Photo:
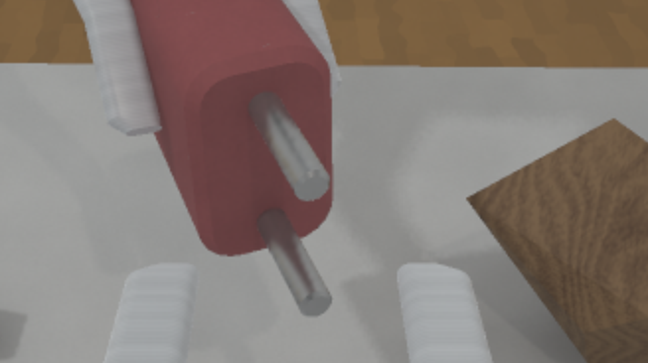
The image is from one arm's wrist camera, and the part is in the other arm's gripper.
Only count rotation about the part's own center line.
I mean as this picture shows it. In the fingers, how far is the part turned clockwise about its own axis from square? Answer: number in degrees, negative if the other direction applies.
-4
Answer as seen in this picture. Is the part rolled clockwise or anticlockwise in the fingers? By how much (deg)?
Anticlockwise, 4 degrees
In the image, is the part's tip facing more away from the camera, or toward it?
Toward
